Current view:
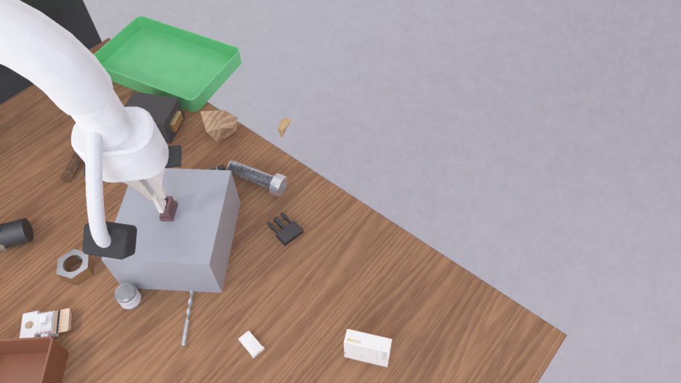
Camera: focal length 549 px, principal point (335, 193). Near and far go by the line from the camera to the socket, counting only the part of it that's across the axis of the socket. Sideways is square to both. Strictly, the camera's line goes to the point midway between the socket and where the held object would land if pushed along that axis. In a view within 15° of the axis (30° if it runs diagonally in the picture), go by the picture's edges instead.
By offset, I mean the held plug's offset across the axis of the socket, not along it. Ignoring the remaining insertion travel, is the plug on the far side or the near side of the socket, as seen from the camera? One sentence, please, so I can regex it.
It is on the near side.

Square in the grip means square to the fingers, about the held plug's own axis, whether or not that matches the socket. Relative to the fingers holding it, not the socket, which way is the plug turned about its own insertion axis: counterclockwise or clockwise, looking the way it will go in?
Clockwise

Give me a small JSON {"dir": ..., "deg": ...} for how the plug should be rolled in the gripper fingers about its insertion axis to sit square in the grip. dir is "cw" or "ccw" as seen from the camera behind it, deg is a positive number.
{"dir": "ccw", "deg": 10.5}

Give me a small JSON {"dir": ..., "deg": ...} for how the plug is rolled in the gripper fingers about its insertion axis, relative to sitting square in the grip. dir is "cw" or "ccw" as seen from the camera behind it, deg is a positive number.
{"dir": "cw", "deg": 10.5}

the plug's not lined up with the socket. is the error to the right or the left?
to the left

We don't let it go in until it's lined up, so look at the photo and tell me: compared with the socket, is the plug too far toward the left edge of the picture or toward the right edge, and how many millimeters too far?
Toward the left edge, 5 mm
